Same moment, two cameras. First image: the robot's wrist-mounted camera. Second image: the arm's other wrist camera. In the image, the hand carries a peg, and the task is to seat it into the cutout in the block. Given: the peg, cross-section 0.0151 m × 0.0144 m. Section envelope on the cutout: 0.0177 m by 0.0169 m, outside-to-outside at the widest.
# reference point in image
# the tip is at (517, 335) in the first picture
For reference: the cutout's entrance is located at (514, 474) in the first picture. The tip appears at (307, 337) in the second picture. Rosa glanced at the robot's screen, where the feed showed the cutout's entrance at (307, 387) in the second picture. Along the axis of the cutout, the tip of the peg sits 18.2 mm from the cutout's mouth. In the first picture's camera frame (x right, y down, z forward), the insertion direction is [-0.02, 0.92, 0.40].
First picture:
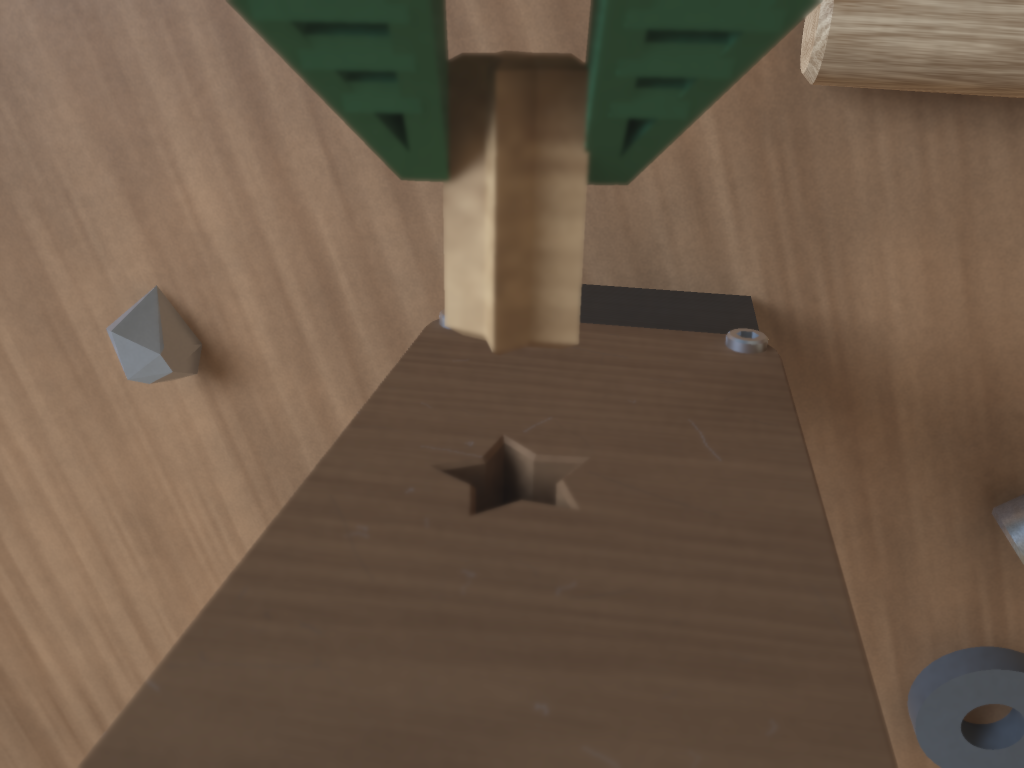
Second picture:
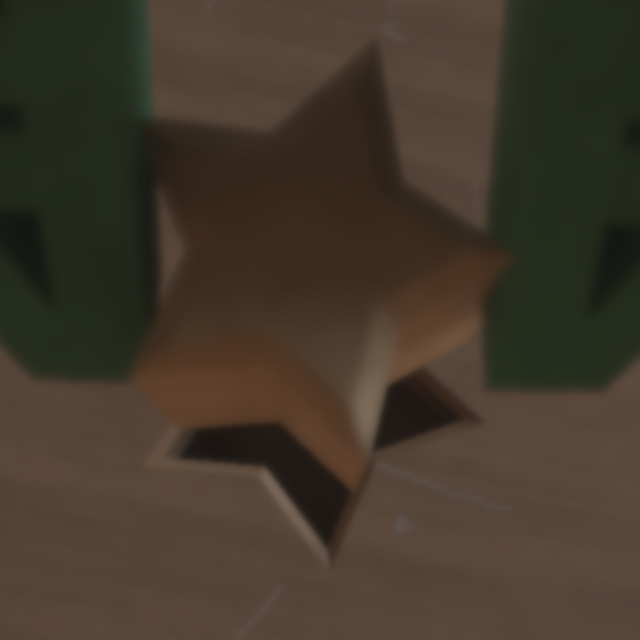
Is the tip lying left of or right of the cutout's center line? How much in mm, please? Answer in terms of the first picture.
0.1 mm left

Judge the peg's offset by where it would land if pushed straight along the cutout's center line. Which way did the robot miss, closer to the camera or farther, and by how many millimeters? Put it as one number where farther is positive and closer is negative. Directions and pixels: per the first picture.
-1.0 mm

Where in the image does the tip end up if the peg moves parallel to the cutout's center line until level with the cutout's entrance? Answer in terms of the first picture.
(513, 478)

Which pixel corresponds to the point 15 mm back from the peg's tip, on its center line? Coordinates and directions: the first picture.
(520, 200)

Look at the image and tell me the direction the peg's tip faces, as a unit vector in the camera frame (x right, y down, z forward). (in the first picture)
[-0.02, 0.91, 0.41]

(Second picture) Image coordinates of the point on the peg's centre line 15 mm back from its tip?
(306, 297)

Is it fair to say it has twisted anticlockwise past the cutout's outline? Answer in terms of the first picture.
Yes

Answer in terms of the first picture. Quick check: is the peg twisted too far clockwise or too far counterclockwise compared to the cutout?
counterclockwise

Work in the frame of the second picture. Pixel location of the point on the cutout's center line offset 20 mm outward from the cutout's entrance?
(305, 353)

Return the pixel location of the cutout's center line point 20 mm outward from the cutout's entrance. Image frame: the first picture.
(518, 317)

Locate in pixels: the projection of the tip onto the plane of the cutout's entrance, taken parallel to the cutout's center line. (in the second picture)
(309, 370)
